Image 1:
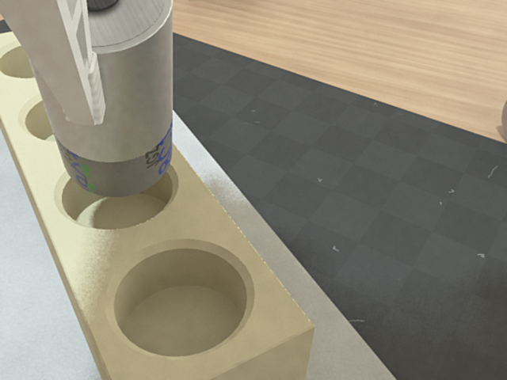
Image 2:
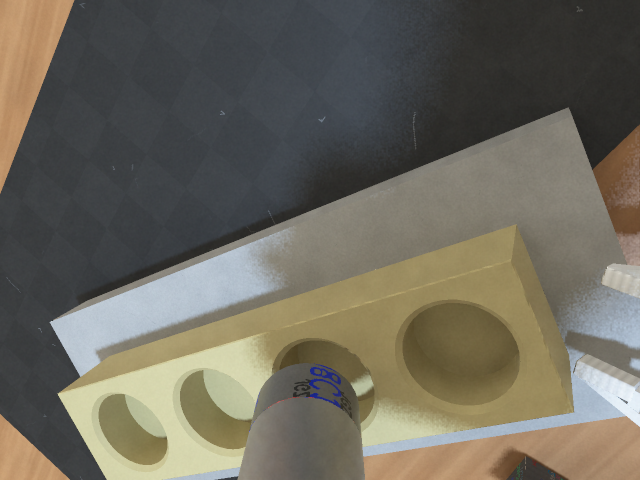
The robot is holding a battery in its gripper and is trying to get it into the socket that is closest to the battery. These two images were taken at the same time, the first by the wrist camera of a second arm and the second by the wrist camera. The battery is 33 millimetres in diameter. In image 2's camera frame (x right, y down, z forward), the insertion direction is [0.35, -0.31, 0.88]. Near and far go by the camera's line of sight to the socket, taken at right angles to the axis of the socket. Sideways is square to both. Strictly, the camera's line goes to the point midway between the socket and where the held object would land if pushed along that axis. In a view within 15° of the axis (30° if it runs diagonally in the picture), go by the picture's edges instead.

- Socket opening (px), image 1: (117,185)
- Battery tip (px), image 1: (118,150)
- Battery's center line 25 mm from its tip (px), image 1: (110,99)
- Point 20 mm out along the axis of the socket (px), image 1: (108,135)
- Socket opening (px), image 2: (323,389)
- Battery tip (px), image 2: (307,409)
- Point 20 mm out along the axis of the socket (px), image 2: (300,425)
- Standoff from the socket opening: 14.6 mm
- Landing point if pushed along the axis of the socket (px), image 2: (323,383)
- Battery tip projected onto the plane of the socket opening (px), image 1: (124,185)
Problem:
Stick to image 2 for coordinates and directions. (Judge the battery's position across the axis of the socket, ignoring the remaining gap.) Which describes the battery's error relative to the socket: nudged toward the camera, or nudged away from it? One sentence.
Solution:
It's nudged toward the camera.
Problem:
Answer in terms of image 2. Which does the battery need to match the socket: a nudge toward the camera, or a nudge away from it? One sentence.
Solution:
It needs a nudge away from the camera.
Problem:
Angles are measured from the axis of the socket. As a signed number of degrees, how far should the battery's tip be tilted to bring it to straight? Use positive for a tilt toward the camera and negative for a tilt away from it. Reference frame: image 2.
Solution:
+13°
